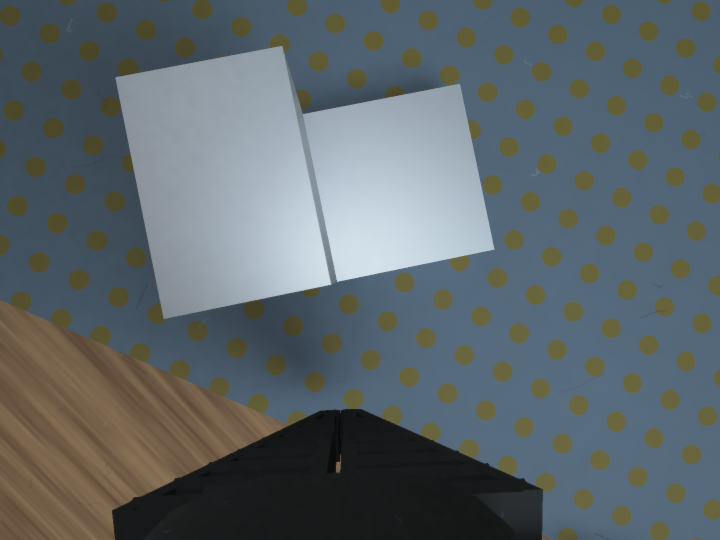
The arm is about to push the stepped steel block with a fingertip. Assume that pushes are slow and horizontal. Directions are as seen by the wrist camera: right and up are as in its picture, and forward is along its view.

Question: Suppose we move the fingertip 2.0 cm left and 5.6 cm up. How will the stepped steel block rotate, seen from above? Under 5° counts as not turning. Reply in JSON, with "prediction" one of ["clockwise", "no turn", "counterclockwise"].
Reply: {"prediction": "clockwise"}

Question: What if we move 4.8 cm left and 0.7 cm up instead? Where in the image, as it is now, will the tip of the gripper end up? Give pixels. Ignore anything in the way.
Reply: (191, 399)

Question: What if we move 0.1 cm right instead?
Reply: (344, 421)
